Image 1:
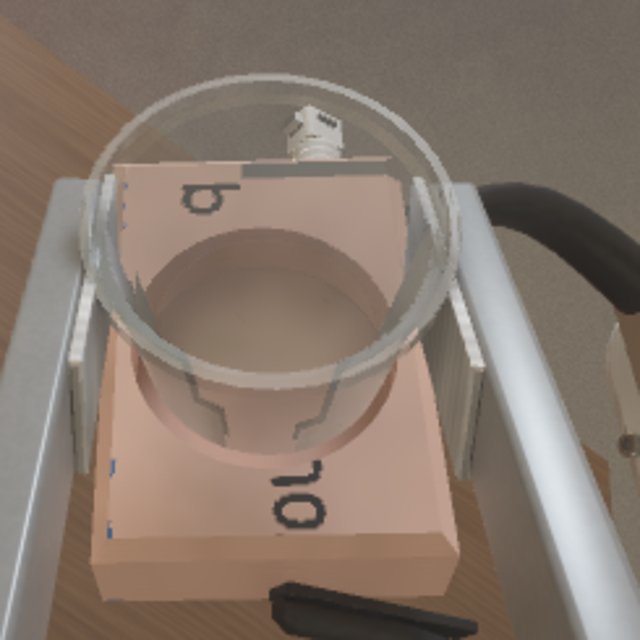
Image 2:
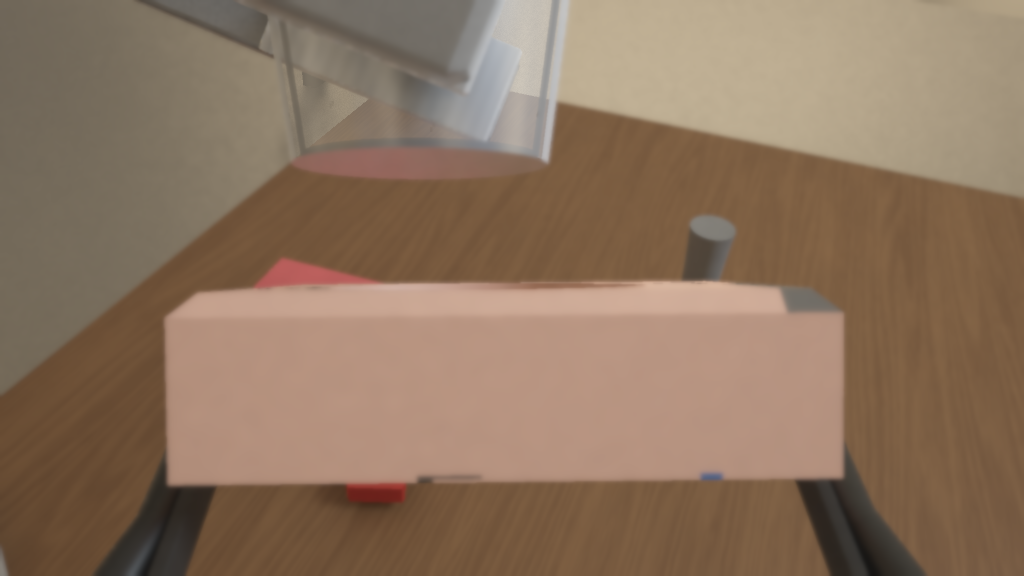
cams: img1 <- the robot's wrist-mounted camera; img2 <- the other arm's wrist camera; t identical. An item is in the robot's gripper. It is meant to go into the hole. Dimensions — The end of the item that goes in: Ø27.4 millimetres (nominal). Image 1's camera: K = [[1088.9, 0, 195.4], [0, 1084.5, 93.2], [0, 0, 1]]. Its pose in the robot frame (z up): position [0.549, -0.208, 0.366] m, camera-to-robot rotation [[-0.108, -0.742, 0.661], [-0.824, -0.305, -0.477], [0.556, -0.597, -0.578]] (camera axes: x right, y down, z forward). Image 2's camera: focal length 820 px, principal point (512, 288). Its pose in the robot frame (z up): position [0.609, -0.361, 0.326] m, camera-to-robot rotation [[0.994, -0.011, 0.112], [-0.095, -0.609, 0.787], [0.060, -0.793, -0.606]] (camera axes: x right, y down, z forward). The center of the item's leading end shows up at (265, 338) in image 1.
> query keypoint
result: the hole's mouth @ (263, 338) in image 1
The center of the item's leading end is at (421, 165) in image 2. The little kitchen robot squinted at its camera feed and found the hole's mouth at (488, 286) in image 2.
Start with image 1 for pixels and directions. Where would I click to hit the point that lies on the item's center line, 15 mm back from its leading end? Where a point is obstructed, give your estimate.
(267, 267)

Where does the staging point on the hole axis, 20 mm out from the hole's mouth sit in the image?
(265, 251)

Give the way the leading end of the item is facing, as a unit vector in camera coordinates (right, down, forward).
[0.04, 0.66, 0.75]

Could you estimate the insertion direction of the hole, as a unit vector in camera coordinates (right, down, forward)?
[0.04, 0.66, 0.75]

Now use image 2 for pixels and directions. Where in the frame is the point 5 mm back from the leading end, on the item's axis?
(420, 119)

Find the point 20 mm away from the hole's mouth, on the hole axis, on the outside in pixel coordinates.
(487, 101)

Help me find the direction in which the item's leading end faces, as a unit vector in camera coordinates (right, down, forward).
[0.01, 1.00, 0.02]

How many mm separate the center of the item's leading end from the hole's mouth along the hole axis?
13 mm

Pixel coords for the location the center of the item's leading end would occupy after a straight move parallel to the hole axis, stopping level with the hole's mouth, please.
(422, 286)

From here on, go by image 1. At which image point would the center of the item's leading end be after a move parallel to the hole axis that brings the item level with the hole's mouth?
(264, 391)

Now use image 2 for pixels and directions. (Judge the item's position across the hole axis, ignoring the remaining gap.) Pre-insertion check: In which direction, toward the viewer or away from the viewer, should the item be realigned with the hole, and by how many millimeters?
Toward the viewer, 1 mm

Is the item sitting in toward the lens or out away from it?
out

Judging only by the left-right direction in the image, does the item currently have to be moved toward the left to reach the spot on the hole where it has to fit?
No

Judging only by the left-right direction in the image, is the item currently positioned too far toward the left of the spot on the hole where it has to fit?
Yes

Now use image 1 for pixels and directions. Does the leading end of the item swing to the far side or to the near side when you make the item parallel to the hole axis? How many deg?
0°

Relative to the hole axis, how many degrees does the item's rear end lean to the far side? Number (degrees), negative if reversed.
0

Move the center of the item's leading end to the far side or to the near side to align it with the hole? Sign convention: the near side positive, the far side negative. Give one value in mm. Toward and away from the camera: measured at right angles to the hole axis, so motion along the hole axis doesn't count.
-7

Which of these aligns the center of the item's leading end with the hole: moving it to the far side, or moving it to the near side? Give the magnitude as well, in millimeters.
far side, 7 mm
